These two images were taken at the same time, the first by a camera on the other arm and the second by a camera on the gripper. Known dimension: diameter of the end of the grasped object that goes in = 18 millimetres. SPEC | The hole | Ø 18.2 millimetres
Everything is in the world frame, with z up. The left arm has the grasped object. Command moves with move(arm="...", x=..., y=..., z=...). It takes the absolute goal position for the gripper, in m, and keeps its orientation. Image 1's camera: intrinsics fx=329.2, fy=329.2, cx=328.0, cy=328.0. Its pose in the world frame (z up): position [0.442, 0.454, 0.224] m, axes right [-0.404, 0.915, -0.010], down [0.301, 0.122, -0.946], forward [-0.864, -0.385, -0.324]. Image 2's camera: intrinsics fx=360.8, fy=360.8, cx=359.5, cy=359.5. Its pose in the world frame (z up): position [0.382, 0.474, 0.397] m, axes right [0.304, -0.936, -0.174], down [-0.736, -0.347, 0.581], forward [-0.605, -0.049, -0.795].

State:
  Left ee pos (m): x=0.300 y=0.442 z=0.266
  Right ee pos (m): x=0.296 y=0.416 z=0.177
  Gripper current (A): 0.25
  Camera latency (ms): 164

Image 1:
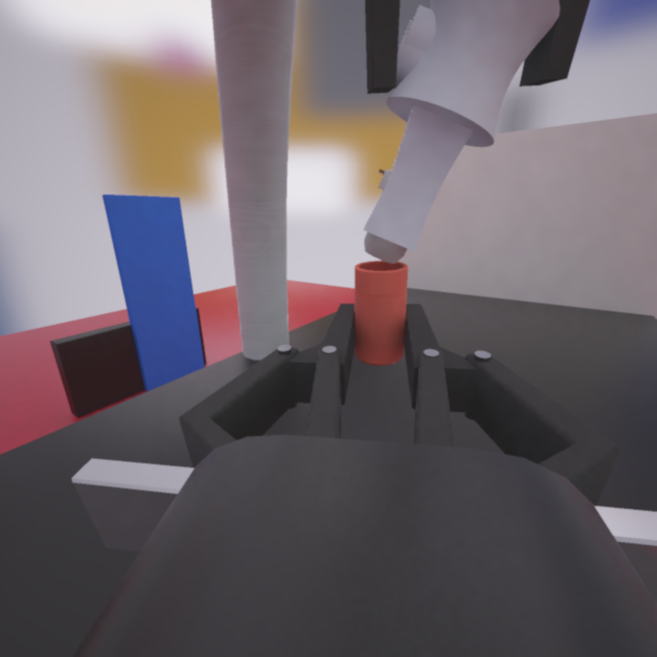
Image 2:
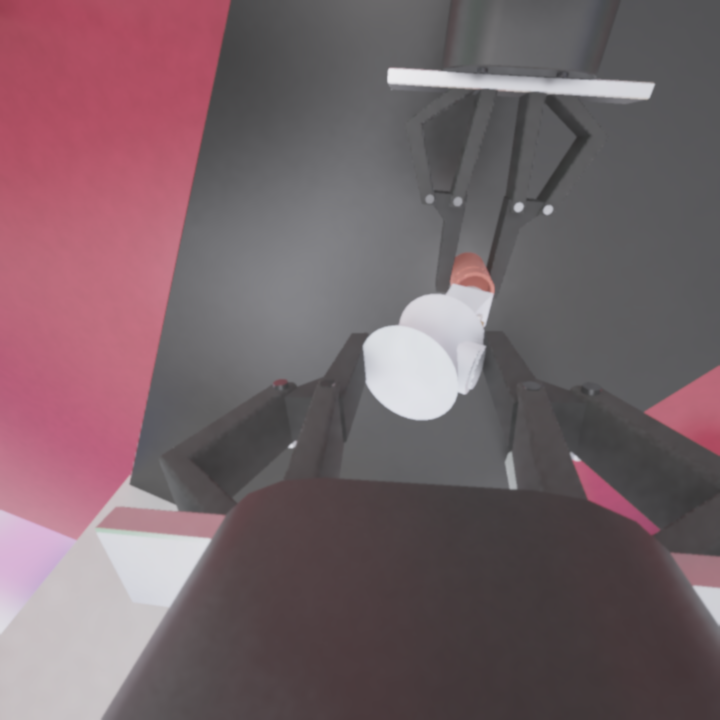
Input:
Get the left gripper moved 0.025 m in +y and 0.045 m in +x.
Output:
move(arm="left", x=0.345, y=0.467, z=0.266)
